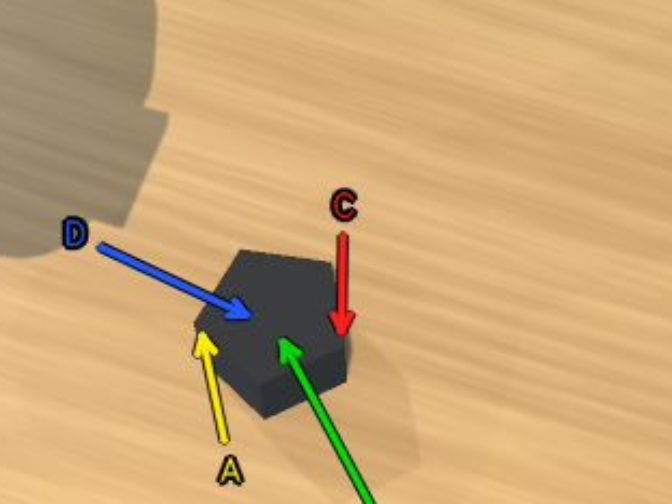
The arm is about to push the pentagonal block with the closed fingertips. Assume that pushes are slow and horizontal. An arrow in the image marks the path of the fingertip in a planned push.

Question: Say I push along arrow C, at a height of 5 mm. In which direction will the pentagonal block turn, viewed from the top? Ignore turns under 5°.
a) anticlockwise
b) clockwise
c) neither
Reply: b

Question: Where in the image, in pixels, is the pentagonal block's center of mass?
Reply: (276, 331)

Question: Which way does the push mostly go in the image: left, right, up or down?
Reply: down

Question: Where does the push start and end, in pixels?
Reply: From (342, 235) to (341, 331)
